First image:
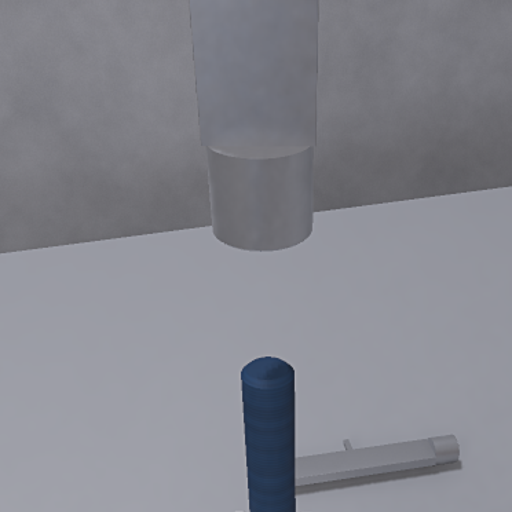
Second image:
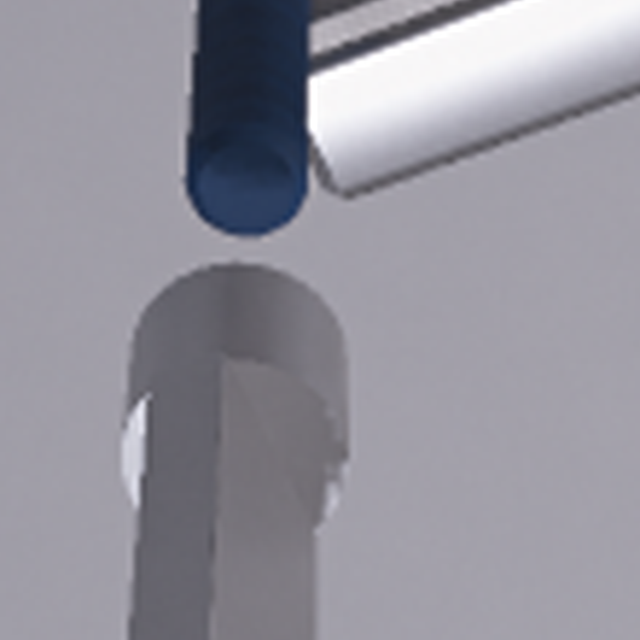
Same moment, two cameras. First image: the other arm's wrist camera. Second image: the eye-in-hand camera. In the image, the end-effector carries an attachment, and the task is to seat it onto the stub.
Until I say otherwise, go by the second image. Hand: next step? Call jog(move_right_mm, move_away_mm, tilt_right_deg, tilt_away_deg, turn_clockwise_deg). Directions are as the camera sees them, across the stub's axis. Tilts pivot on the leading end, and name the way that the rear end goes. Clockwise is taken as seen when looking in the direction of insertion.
jog(0.0, 0.0, 0, 0, 0)
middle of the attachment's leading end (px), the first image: [262, 230]
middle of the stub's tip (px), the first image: [267, 368]
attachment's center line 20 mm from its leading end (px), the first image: [256, 60]
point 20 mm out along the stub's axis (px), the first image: [263, 240]
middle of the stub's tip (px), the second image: [246, 187]
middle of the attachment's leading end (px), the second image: [239, 358]
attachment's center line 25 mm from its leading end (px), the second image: [229, 596]
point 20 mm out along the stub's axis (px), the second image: [239, 346]
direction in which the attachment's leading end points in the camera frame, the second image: [-0.01, -0.66, 0.75]
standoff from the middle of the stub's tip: 21.5 mm
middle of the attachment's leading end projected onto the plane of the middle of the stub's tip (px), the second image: [246, 187]
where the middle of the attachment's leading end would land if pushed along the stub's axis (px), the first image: [267, 368]
